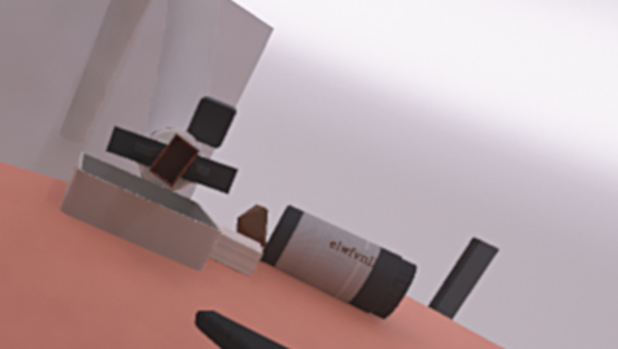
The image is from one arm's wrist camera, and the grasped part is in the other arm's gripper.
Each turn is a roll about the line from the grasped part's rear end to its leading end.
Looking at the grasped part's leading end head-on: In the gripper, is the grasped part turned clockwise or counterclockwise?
Clockwise
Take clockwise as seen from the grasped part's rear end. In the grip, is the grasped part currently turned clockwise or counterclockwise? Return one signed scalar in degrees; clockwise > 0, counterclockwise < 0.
-16.7
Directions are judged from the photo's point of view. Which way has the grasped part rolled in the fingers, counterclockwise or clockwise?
Clockwise
